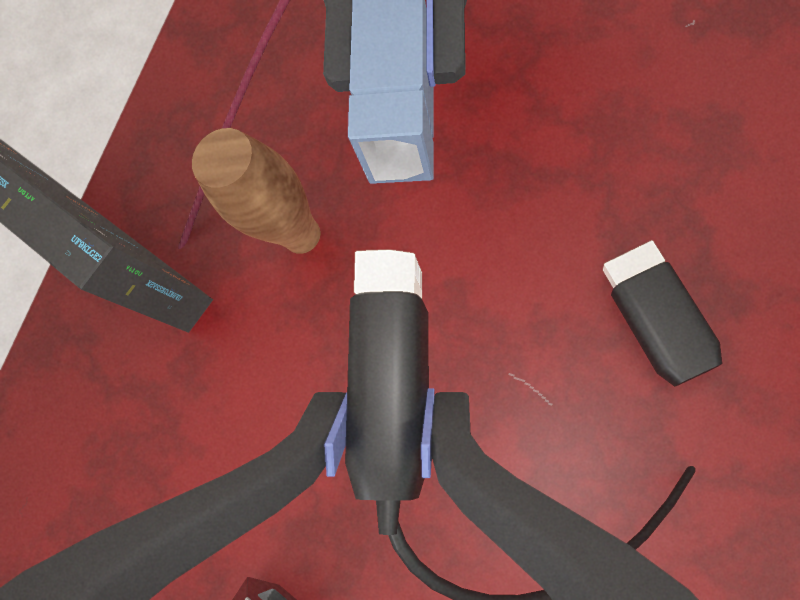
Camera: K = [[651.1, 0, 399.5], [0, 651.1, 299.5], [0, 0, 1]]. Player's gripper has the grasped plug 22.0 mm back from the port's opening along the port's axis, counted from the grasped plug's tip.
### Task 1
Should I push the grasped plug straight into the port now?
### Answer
Yes. It's lined up and straight, so push it straight in.
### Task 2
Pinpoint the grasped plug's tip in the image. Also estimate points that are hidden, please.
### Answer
[391, 263]
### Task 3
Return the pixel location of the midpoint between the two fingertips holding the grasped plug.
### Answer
[391, 402]
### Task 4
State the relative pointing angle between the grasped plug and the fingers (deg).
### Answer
61.2°
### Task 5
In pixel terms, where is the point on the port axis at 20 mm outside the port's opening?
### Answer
[392, 254]
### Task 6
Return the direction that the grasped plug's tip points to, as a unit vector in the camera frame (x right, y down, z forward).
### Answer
[0.01, -0.97, 0.25]
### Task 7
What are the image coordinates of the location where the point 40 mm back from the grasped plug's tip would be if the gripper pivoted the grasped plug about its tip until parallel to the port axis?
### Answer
[388, 475]
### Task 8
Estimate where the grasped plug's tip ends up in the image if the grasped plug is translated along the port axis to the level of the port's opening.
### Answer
[393, 161]
